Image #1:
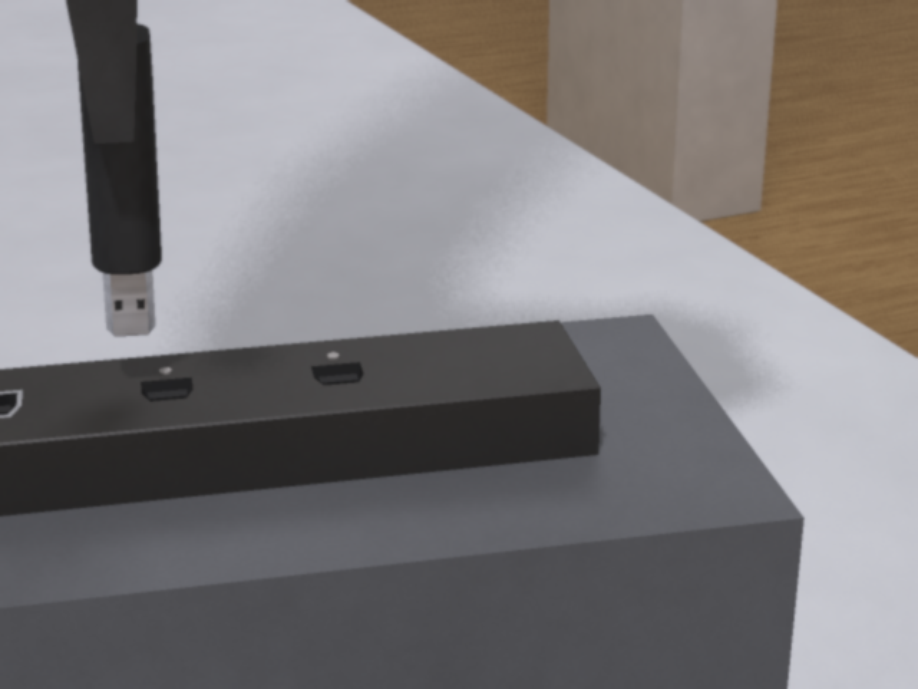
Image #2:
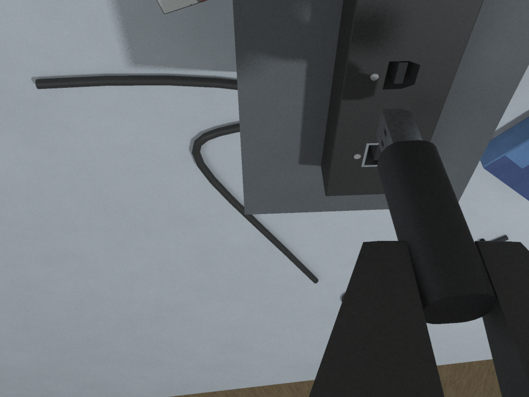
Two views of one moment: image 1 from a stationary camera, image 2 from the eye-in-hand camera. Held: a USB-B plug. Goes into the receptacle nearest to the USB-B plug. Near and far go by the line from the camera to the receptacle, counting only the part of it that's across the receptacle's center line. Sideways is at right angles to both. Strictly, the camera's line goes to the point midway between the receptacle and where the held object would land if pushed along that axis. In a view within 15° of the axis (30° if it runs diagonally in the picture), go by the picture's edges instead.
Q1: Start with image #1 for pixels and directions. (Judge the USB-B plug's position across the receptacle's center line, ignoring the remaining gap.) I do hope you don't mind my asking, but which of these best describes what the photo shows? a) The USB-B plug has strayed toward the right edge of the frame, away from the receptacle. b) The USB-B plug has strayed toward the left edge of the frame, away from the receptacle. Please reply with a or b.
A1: b
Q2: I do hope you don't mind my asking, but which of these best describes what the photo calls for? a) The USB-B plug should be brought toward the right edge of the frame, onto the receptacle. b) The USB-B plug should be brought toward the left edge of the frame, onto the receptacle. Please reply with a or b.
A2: a
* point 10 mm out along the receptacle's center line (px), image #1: [162, 335]
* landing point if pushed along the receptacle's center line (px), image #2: [385, 91]
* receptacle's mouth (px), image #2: [401, 75]
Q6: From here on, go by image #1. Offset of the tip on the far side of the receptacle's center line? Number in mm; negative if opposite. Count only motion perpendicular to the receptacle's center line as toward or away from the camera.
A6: 3.1
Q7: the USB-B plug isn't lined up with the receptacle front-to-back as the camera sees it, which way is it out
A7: back, away from the camera
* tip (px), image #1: [131, 326]
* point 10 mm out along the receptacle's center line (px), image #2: [410, 103]
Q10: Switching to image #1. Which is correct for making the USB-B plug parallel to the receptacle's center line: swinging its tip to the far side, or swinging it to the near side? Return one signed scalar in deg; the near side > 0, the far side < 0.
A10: 1
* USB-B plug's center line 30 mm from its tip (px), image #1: [120, 154]
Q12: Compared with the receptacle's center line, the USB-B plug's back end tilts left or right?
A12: right
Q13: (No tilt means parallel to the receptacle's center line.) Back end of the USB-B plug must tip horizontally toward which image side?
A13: Left
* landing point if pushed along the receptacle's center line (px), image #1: [136, 384]
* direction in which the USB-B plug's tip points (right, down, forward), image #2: [-0.07, -0.77, 0.63]
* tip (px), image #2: [393, 120]
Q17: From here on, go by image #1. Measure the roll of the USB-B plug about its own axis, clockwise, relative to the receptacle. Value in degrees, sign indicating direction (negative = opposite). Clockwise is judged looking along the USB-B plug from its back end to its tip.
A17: 0
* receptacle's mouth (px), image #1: [167, 389]
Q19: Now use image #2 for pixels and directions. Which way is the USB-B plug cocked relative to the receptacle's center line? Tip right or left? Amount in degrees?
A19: left, 2°
